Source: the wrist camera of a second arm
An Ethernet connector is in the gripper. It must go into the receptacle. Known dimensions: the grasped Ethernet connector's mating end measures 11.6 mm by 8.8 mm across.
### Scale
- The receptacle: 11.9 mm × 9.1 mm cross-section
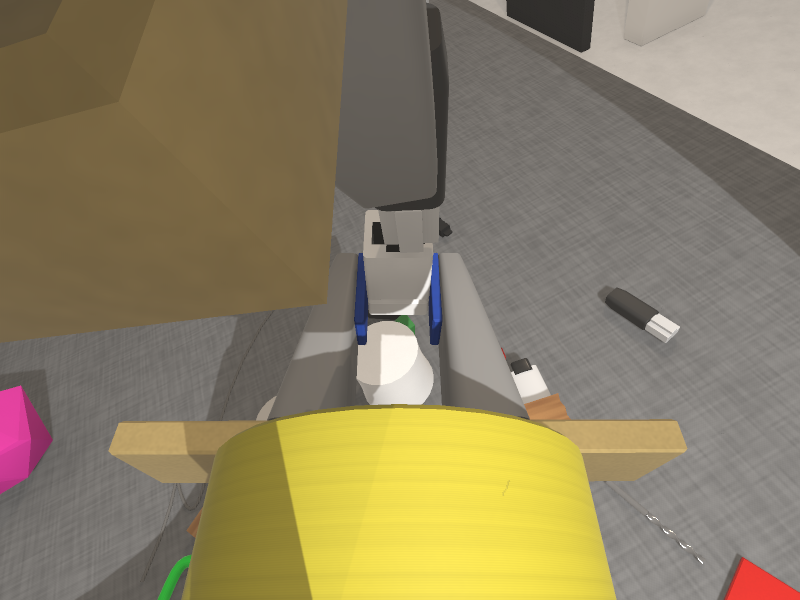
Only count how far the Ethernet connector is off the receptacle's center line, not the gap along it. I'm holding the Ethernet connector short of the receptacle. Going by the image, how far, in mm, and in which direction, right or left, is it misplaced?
2.9 mm, right

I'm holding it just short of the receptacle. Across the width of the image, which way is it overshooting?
To the right.

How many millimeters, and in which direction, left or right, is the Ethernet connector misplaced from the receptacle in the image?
2.9 mm, right

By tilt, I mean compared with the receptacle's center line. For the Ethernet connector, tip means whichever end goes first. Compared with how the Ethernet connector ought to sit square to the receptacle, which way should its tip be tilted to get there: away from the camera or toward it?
Toward it

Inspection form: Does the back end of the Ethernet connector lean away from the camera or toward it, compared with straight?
The back end leans 10.1° toward the camera.

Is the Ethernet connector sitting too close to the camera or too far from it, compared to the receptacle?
Too close

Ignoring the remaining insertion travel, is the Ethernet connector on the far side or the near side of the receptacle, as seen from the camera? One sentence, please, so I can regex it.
It is on the near side.

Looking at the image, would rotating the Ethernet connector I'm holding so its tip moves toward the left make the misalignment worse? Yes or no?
No

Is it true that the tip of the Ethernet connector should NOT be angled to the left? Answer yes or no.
no

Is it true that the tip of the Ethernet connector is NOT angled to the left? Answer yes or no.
yes
